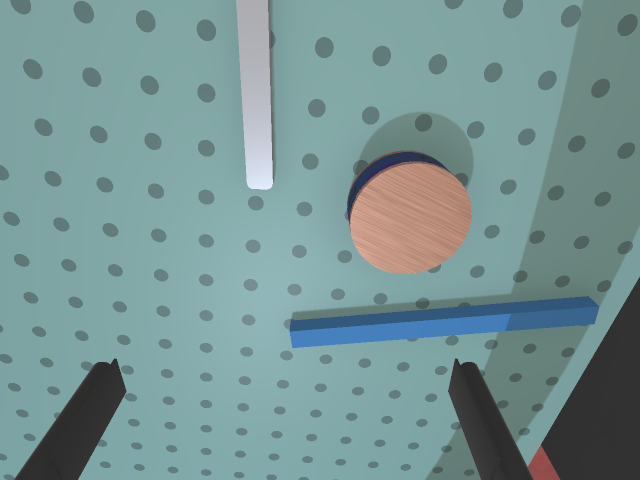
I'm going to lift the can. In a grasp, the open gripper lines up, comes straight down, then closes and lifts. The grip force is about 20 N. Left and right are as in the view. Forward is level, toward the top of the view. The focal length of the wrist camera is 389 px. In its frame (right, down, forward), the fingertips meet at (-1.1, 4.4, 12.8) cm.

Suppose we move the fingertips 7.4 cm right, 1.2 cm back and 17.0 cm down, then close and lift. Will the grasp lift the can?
Yes.
